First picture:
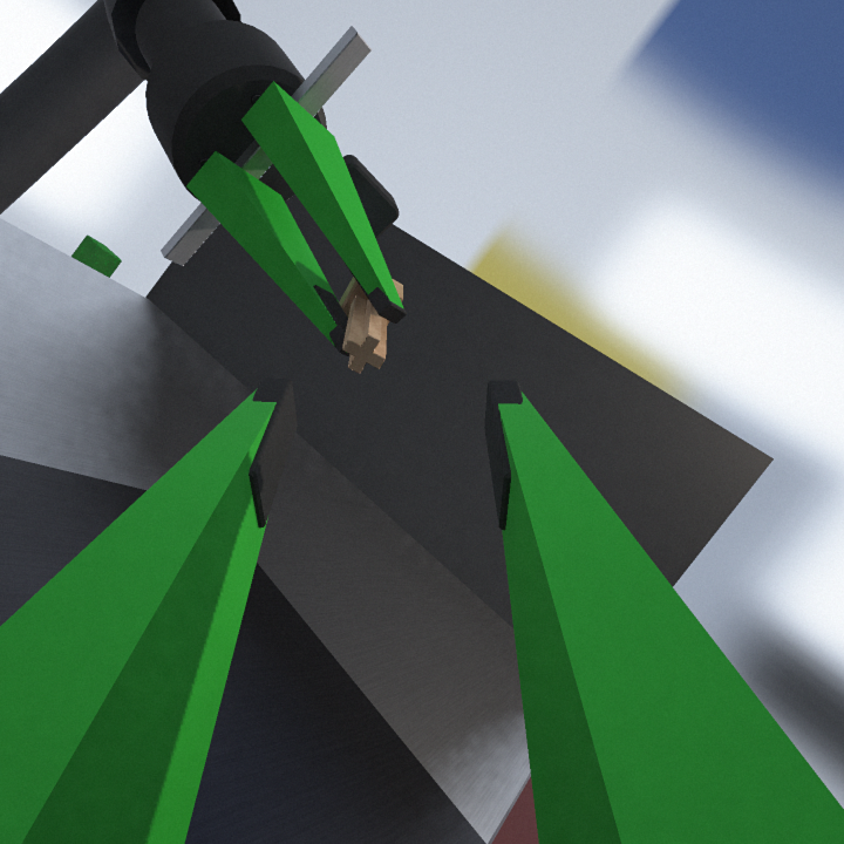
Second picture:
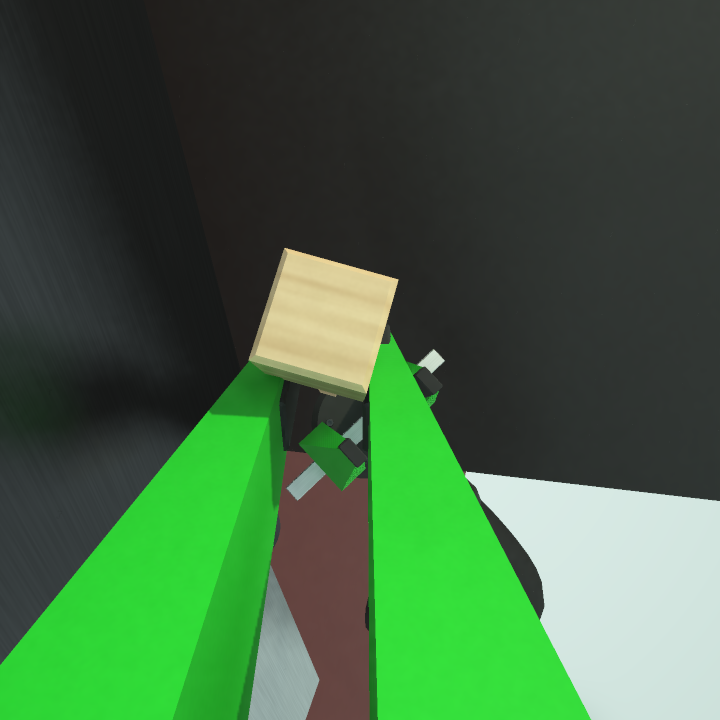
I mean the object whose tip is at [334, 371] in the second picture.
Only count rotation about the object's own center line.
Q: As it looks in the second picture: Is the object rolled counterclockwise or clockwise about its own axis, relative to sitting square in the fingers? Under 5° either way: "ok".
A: clockwise
